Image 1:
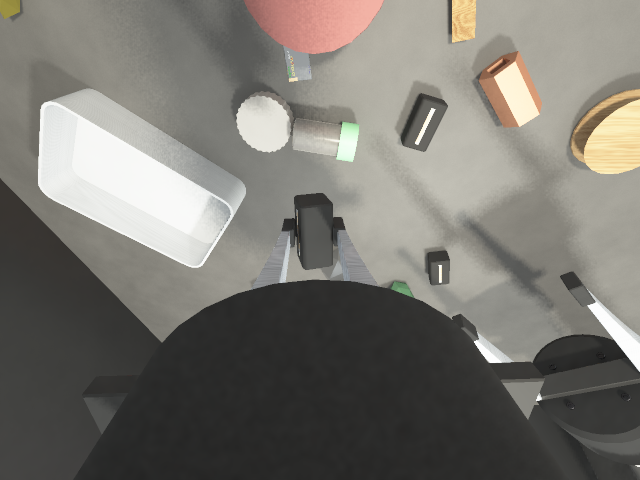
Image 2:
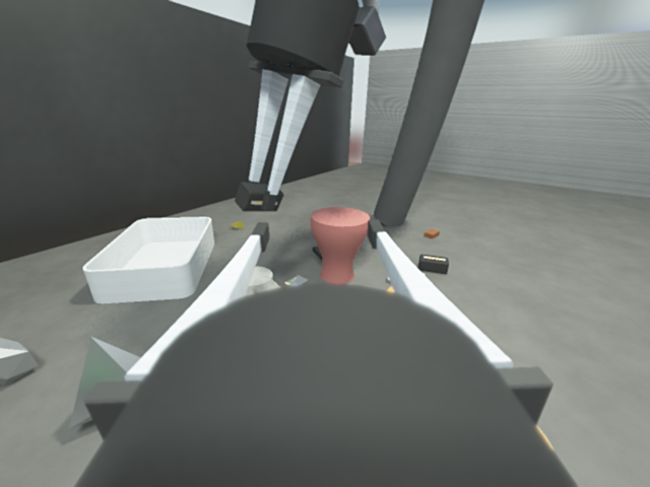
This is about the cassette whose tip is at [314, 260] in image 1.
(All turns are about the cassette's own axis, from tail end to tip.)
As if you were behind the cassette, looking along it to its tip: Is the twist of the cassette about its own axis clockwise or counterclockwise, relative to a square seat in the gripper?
Counterclockwise

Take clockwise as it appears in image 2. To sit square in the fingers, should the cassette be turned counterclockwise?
Yes

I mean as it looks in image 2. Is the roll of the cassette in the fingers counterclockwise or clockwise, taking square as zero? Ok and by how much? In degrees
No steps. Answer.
Clockwise, 13.1 degrees
